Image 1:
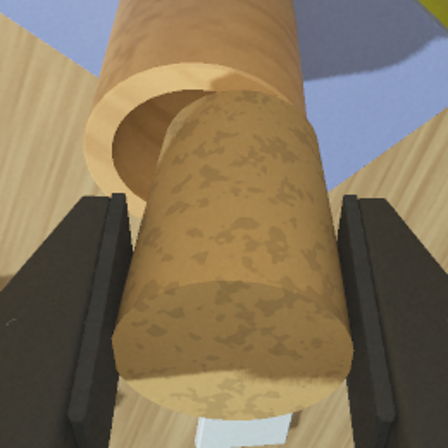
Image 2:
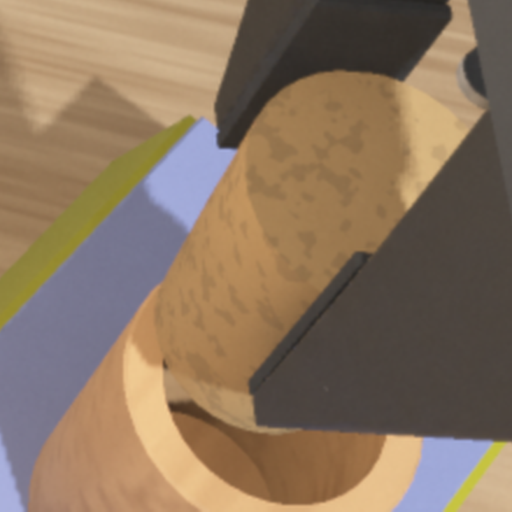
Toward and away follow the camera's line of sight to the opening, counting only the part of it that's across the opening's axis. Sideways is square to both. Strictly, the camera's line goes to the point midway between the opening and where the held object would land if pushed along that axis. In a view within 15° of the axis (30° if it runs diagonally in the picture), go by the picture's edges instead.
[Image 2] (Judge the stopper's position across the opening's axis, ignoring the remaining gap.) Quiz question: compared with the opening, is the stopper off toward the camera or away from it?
Away from it

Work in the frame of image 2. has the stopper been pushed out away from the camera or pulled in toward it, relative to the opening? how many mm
pushed out away from the camera, 3.7 mm

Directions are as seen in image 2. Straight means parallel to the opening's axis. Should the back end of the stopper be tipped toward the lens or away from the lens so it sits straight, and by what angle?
Away from the lens, 2°

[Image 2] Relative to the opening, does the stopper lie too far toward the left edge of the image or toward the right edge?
It lies too far toward the left edge.

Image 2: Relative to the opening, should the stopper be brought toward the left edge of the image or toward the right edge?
It should be brought toward the right edge.

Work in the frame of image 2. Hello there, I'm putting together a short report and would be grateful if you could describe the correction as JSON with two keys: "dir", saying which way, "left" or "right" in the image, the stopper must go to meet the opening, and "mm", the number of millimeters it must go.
{"dir": "right", "mm": 5.3}
